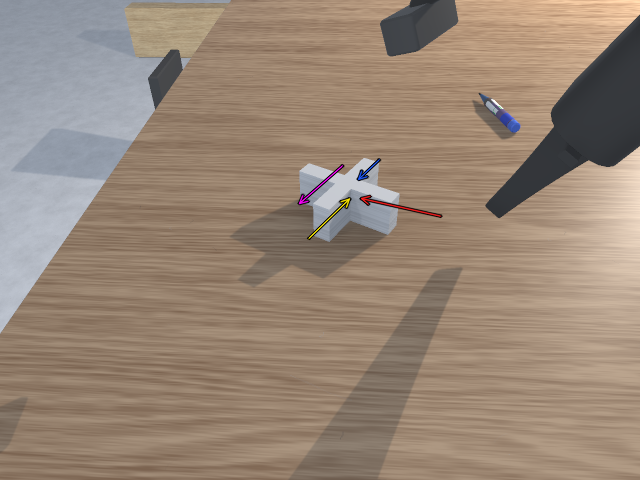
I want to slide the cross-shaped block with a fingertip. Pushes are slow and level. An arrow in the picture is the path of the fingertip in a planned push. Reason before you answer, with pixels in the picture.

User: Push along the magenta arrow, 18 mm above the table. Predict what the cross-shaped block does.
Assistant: Center of mass: (347, 197)
Path: (342, 165) to (299, 203)
Looking along the push, its line passes 26 mm right of the center of mass.
Pushing on the right turns it counterclockwise.
Answer: It slides, and turns counterclockwise by about 50° (seen from above).
